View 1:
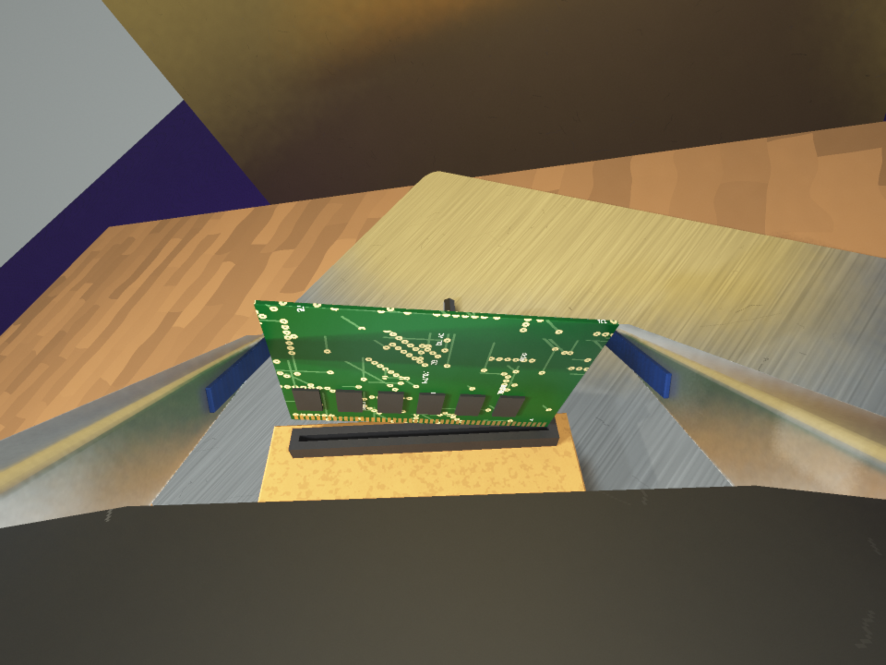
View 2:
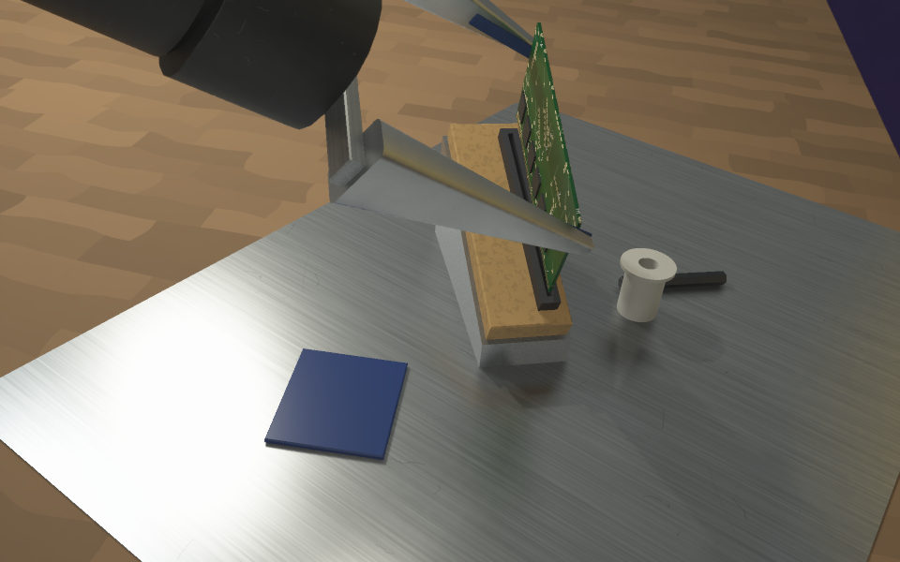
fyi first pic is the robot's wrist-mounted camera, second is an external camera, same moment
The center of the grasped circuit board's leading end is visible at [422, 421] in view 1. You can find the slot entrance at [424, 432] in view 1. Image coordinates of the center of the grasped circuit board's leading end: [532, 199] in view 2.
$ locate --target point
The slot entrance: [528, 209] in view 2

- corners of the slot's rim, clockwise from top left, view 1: [303, 435], [544, 424], [545, 430], [302, 441]
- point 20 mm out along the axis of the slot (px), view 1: [422, 405]
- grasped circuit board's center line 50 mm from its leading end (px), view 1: [437, 349]
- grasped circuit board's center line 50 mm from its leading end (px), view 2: [550, 141]
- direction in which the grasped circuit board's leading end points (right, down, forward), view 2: [-0.06, 0.41, 0.91]
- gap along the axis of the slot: 8 mm
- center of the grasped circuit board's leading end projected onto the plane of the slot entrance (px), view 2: [529, 209]
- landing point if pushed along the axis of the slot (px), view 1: [423, 432]

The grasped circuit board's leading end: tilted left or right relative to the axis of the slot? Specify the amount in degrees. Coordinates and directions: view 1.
left, 7°

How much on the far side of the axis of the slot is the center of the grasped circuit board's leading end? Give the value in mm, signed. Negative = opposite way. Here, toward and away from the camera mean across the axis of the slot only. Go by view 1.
0

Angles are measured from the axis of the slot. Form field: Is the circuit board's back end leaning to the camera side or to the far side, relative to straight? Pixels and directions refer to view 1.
The back end leans 6° to the camera side.

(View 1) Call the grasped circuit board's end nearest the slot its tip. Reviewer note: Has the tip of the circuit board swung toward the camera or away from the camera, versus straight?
The tip has swung 6° away from the camera.

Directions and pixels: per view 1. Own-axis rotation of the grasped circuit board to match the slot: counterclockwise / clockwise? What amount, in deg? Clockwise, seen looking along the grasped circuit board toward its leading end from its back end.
counterclockwise, 1°

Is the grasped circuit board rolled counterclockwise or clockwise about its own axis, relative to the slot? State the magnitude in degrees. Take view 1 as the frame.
clockwise, 1°
